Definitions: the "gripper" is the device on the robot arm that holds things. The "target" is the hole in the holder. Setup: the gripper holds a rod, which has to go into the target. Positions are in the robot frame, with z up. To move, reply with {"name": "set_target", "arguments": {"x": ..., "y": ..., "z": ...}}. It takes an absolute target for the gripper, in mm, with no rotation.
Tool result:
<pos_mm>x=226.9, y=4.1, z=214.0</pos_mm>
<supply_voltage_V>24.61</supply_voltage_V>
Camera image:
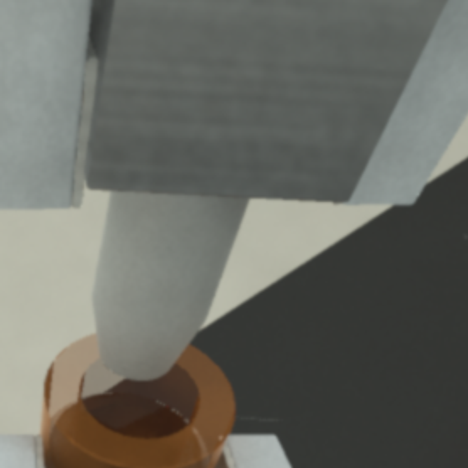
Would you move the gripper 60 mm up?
{"name": "set_target", "arguments": {"x": 226.9, "y": 4.1, "z": 274.0}}
